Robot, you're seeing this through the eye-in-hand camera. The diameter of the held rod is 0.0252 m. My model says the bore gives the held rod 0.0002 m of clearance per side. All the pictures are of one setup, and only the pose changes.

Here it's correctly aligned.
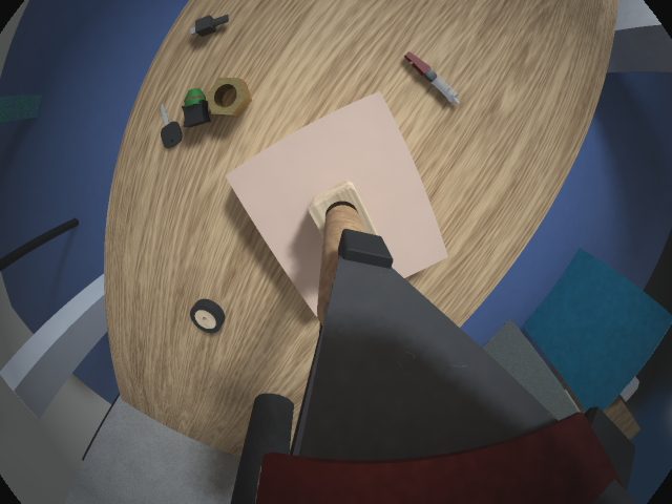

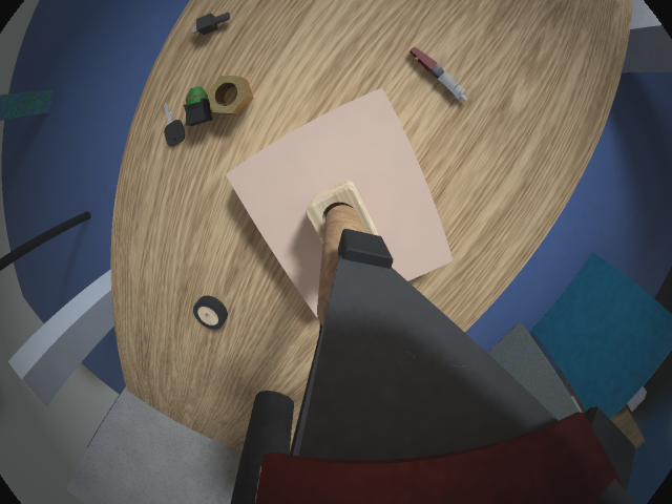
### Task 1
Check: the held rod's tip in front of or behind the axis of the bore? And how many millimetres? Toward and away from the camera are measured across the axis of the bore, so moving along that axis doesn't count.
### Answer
0.3 mm behind
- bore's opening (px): (339, 218)

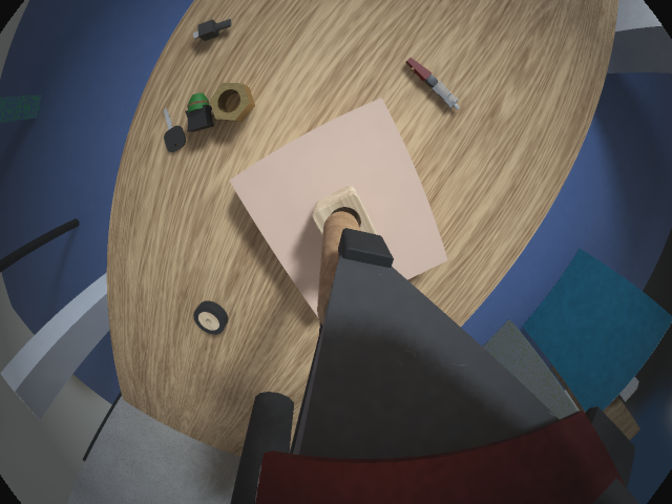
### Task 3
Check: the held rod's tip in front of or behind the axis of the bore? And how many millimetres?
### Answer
1.0 mm in front
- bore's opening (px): (344, 222)

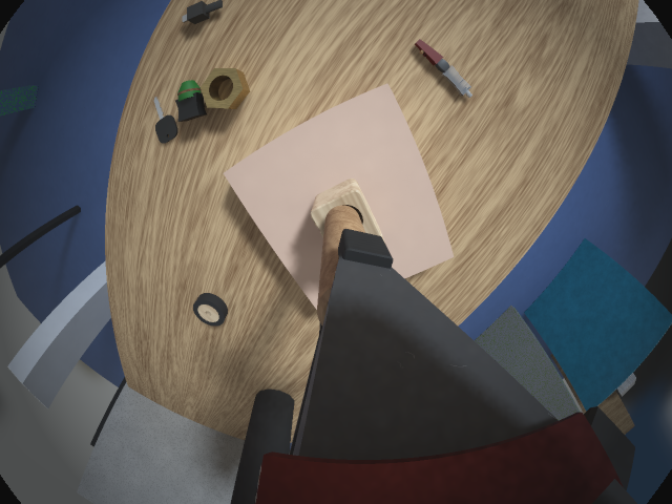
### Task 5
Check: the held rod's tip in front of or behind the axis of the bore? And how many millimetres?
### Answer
0.8 mm in front
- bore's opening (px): (345, 221)

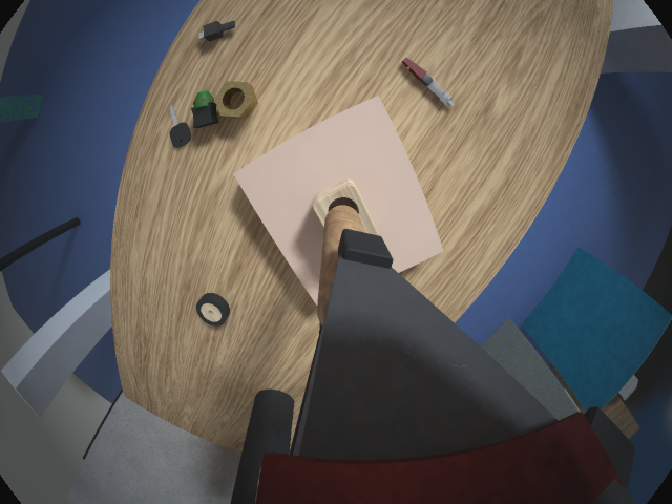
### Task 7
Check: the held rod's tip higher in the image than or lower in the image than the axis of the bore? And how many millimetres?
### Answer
0.5 mm higher
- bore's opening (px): (343, 212)

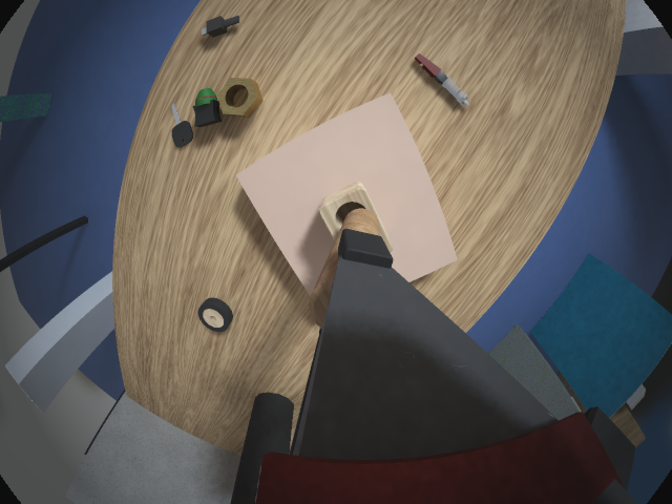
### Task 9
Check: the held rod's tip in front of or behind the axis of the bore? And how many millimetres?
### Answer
2.9 mm behind
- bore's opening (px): (352, 218)

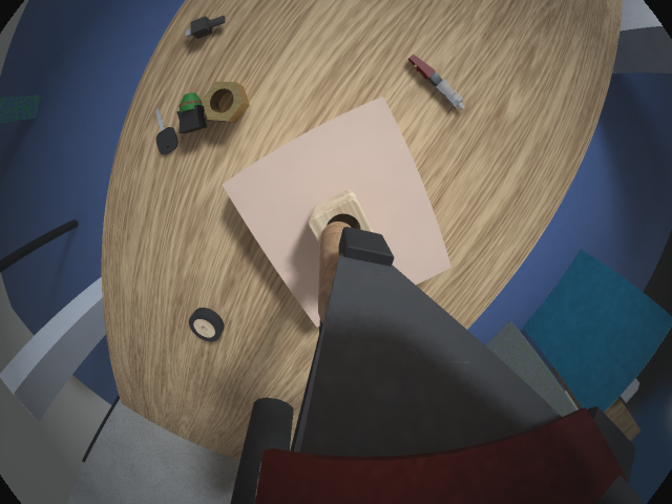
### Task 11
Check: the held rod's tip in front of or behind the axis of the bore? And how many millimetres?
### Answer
4.8 mm behind
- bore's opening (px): (343, 230)

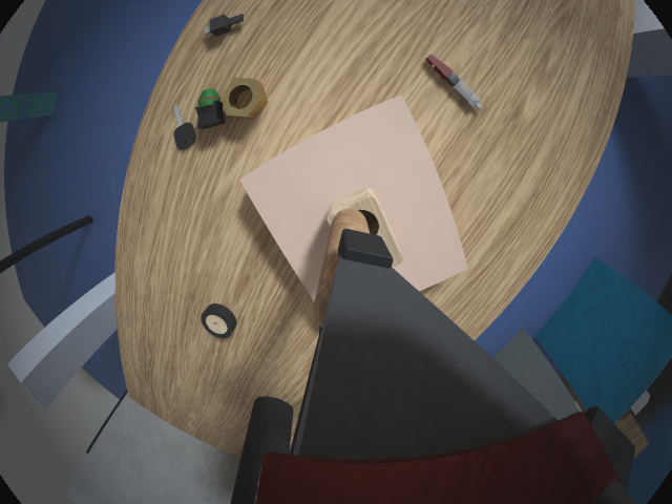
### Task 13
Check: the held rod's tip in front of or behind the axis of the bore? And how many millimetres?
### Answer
2.4 mm in front
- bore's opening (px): (361, 227)
